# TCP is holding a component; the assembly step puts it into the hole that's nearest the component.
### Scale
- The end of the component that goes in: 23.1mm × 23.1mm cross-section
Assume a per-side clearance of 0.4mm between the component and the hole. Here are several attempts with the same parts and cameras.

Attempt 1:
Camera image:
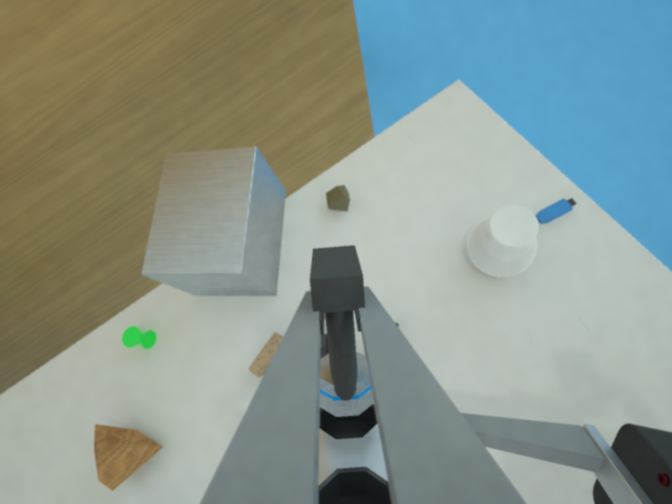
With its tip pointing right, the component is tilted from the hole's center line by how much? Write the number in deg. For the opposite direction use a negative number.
0
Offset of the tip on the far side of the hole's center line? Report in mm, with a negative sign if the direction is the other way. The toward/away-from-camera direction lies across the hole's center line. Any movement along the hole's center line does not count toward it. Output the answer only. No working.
-0.3
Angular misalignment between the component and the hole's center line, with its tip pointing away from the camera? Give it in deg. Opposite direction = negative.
0
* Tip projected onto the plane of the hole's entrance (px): (347, 416)

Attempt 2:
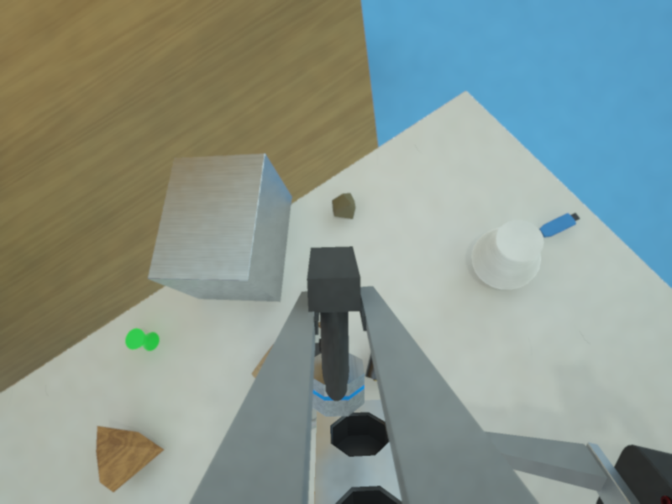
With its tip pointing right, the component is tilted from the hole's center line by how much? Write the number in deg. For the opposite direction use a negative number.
-2
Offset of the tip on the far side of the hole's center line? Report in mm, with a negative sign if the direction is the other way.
-0.6
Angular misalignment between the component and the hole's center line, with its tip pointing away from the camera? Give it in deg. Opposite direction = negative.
0
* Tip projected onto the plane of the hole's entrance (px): (338, 434)

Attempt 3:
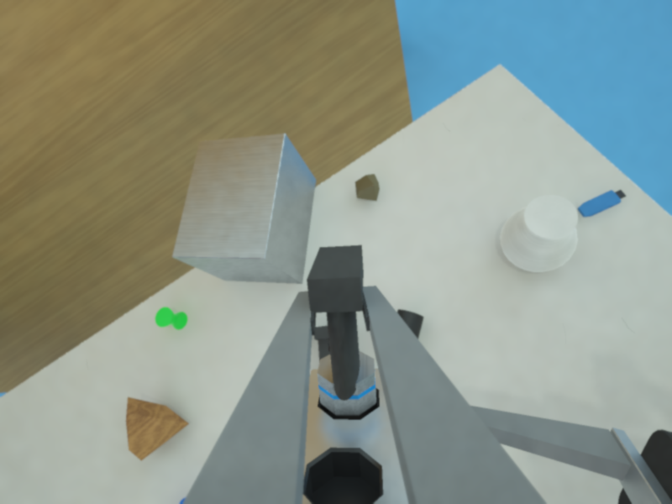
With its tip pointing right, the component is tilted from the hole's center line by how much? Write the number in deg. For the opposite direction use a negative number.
0
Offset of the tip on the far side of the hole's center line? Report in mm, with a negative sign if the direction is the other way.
0.3
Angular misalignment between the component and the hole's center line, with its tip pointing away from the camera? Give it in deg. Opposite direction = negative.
0
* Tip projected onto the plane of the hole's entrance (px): (348, 397)

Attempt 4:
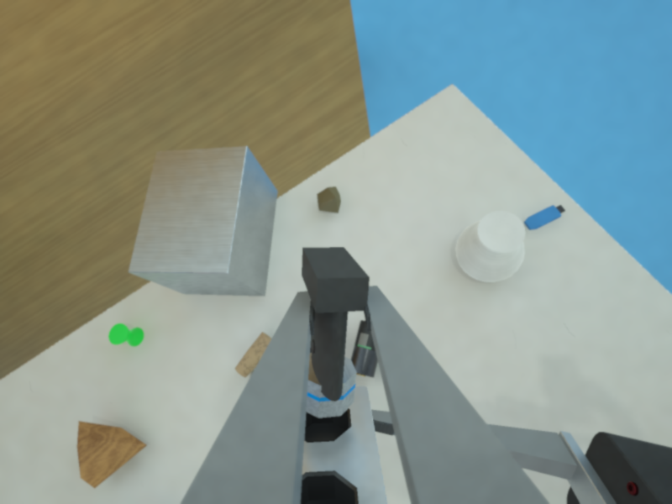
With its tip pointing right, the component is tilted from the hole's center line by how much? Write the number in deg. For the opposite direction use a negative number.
-6
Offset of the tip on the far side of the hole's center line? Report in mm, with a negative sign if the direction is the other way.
-0.3
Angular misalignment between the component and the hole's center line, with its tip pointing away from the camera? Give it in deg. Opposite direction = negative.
0
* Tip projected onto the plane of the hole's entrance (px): (326, 419)

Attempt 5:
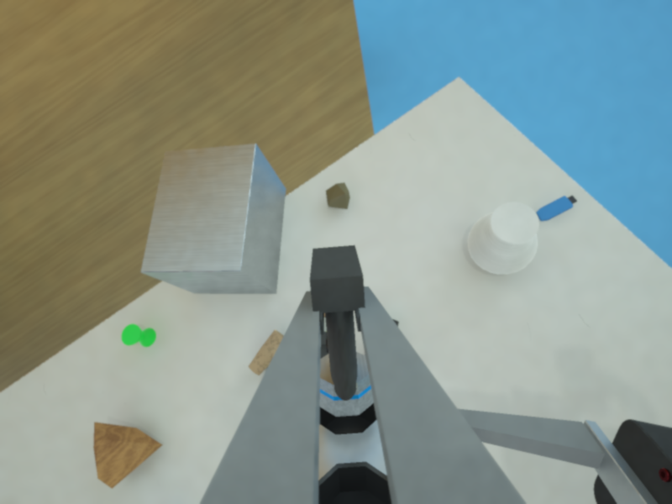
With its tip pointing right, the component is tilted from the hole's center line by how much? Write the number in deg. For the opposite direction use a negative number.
0
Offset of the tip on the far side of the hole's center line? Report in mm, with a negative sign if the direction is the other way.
0.0
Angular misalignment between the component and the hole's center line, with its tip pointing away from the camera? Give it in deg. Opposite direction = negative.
0
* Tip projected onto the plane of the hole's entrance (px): (347, 411)

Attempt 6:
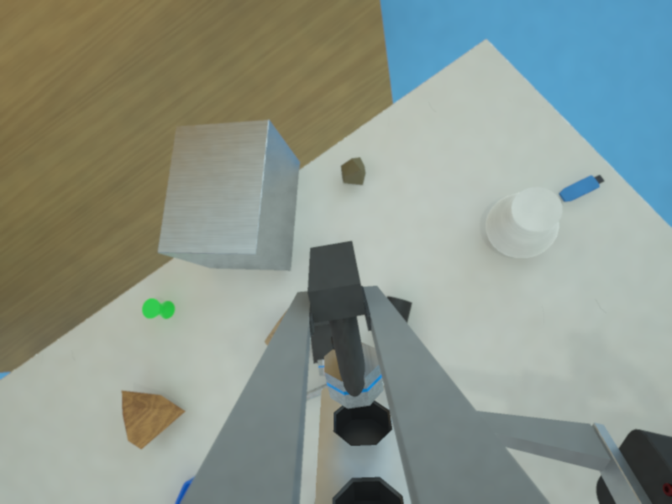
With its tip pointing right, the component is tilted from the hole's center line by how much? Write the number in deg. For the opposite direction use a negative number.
5
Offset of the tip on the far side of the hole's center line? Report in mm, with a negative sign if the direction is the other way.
3.4
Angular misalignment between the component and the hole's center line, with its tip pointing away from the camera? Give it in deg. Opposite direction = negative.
1
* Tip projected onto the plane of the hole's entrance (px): (358, 414)

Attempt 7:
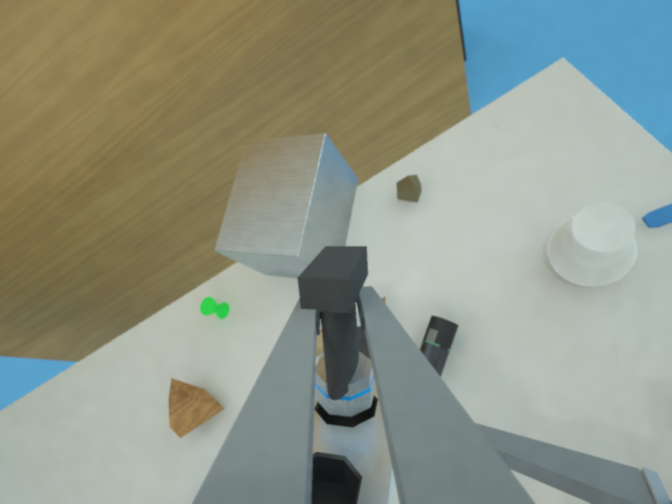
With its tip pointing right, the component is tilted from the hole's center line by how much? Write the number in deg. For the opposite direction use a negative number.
0
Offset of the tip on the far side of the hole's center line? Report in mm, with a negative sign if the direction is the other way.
0.2
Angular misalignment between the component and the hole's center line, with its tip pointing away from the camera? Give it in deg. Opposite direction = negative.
0
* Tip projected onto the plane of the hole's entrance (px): (346, 403)

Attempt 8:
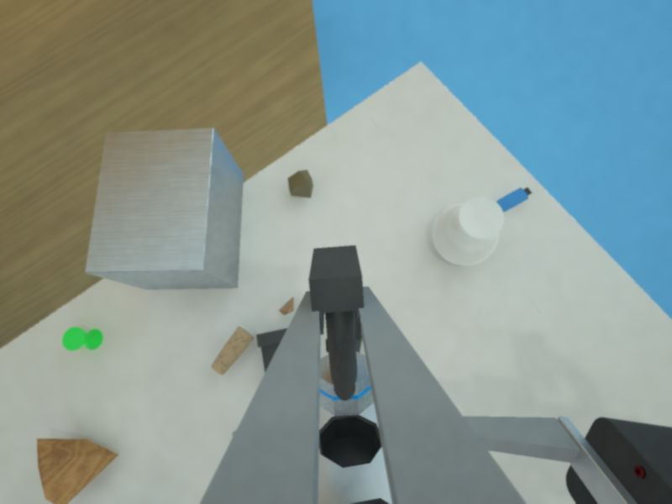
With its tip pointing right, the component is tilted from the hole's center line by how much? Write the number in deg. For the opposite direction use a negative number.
2
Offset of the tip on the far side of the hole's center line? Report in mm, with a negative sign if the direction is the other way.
10.1
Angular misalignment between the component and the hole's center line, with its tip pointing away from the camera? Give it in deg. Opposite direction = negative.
-4
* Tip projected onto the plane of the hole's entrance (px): (346, 419)
